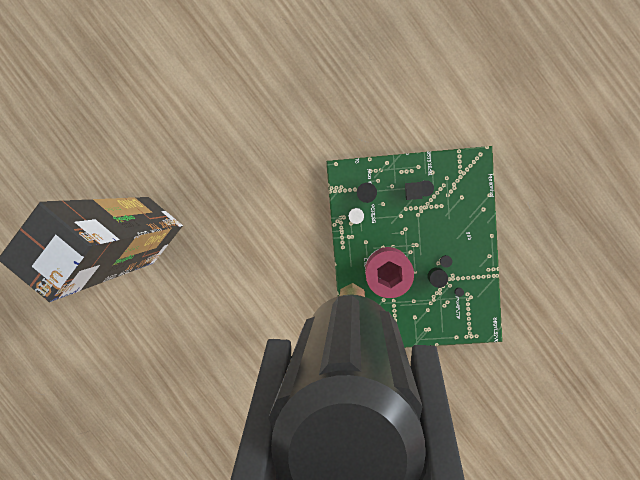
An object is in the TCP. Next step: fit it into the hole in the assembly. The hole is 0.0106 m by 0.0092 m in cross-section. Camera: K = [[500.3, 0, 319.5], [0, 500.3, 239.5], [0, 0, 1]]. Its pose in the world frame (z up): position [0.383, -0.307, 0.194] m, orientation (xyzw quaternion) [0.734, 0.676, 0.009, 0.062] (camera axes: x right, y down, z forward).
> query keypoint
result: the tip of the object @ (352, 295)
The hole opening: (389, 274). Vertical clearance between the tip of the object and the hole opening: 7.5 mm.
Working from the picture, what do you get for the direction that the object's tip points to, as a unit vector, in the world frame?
[0.00, 0.00, -1.00]

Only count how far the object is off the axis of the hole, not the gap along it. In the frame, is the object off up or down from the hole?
down

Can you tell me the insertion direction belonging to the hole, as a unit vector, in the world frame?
[0.00, 0.00, -1.00]

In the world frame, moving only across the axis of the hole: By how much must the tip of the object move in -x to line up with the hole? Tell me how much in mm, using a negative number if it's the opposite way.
+5.5

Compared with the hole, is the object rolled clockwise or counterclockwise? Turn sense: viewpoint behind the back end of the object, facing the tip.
clockwise

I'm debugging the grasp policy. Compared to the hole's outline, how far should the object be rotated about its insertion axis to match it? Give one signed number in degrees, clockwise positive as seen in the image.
-6°
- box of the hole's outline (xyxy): [377, 261, 402, 287]
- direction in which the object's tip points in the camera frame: [0.07, -0.10, 0.99]
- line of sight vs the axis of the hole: 11°
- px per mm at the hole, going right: 2.7
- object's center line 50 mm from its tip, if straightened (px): (350, 336)
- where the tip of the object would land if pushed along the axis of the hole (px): (352, 291)
